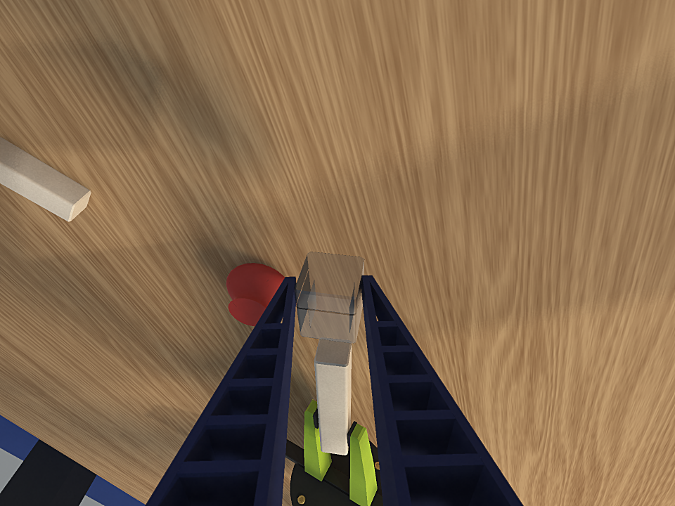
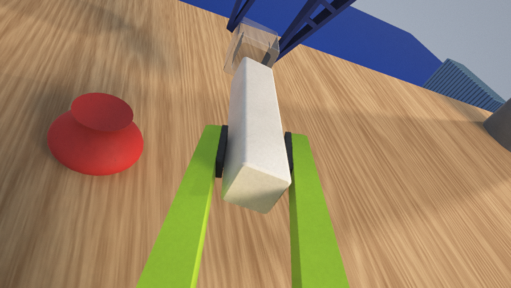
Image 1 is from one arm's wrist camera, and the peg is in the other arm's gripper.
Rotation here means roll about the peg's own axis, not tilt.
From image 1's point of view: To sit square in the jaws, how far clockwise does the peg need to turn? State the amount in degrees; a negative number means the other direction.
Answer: 21
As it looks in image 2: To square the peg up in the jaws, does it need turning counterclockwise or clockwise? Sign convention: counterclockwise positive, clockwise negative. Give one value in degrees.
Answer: 21
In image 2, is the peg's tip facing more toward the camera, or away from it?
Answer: away
